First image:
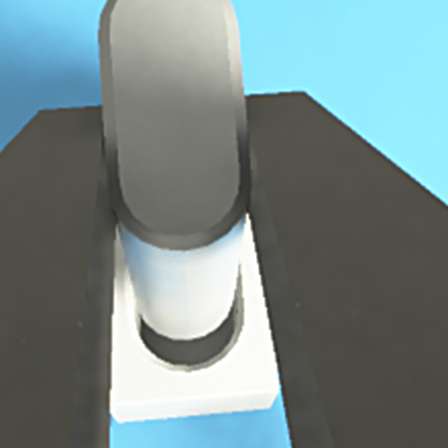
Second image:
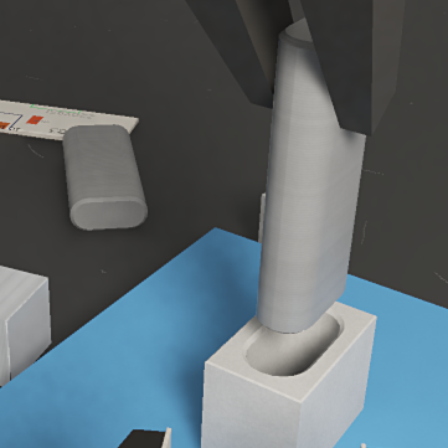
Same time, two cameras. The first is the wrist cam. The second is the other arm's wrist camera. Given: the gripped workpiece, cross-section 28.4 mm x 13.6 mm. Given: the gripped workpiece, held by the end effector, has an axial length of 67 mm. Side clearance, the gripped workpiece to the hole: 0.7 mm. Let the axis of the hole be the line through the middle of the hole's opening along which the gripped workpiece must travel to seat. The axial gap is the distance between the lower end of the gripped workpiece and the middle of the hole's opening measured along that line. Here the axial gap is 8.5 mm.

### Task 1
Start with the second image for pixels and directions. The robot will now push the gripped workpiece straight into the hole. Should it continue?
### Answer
No. Move the gripped workpiece 0.1 cm to the left and 0.2 cm toward the viewer. Then guide it straight in.
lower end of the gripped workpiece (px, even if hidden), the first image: (180, 239)
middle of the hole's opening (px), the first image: (182, 262)
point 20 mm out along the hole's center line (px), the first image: (179, 234)
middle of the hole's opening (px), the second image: (294, 337)
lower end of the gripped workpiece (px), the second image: (301, 303)
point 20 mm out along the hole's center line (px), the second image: (301, 264)
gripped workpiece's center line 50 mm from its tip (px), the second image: (323, 102)
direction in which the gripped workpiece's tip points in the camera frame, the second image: [-0.05, 0.87, 0.49]
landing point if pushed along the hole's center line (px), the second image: (297, 333)
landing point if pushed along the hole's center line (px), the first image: (181, 250)
